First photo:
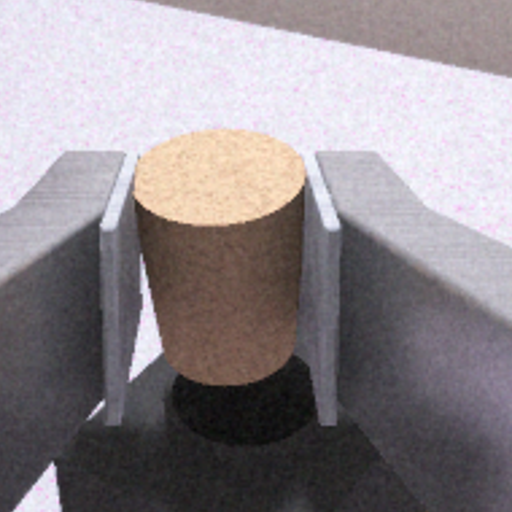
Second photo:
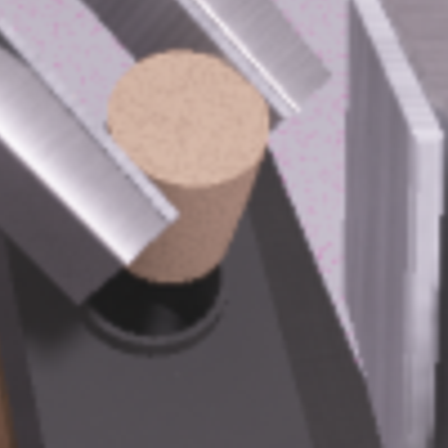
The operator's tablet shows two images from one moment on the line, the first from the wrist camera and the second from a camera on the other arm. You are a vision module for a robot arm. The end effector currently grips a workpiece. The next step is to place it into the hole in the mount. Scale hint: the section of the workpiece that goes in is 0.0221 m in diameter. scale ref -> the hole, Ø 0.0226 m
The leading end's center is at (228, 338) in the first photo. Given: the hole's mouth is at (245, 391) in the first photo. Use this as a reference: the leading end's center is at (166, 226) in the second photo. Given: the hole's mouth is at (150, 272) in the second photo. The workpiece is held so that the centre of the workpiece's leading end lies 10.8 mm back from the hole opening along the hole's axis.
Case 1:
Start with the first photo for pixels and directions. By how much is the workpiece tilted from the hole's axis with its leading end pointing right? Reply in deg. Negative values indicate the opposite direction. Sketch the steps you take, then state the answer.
Leading end at (228, 338)
20 mm back along its center line: (221, 227)
If it were straight, that would be at (225, 226)
The difference has a component of 4.5 px left
At about 7.27 px/mm, that's 4.5 / 7.27 = 0.6 mm
Its rear end leans asin(0.6 / 20) = 2° that way, so its leading end points right
Answer: +2
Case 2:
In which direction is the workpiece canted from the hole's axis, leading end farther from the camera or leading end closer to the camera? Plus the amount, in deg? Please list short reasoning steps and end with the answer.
If it were straight, the workpiece would be seen about 49° from end-on
It's seen about 49° from end-on
Its rear end leans 49 - 49 = 0°
Answer: 0°
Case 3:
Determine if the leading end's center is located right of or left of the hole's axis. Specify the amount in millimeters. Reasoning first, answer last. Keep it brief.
Leading end at (228, 338), hole at (245, 391)
Gap along the axis ≈ 10.8 mm
Pushed straight in, it lands at (230, 393)
Its miss has a component of 15.9 px left
Scale that way ≈ 6.59 px/mm
Offset = 15.9 / 6.59 = 2.4 mm
Answer: left, 2.4 mm
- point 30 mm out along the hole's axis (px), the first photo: (243, 229)
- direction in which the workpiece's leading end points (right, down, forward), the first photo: [0.05, 0.85, 0.52]
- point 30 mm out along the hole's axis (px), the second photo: (169, 169)
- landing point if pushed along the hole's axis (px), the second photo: (159, 262)
